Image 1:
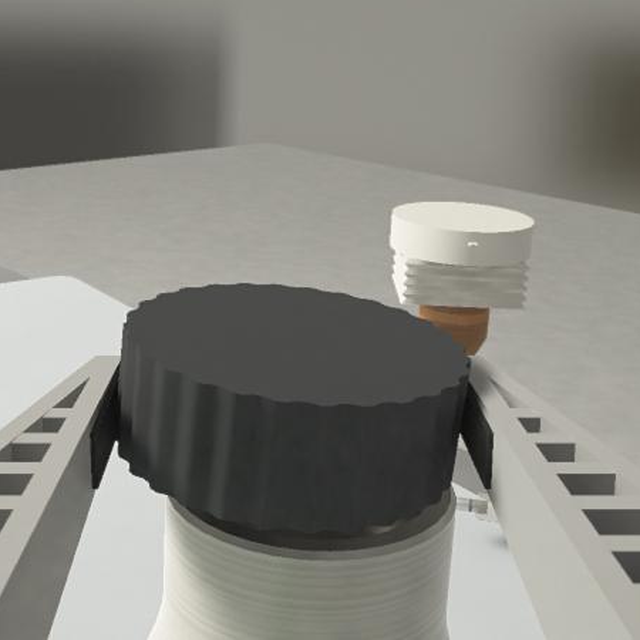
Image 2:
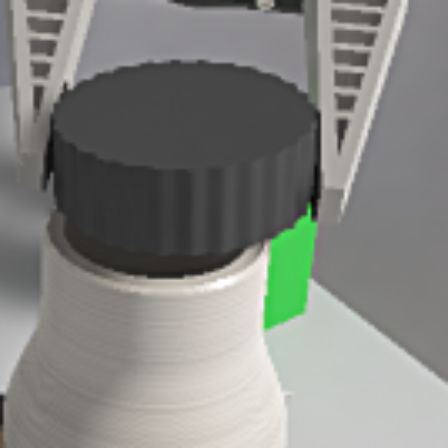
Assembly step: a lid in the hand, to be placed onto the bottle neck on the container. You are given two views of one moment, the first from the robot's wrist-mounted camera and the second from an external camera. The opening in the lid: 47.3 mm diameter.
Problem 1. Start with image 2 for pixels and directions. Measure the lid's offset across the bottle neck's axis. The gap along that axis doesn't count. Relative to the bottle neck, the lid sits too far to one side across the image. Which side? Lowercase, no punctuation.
right

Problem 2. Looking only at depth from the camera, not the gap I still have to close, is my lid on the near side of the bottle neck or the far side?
It's on the far side.

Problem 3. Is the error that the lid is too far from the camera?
Yes

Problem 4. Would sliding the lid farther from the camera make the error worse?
Yes

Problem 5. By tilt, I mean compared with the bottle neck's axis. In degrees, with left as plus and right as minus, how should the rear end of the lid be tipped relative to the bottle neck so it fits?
-4°

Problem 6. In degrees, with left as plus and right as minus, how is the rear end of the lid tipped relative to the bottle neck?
+4°
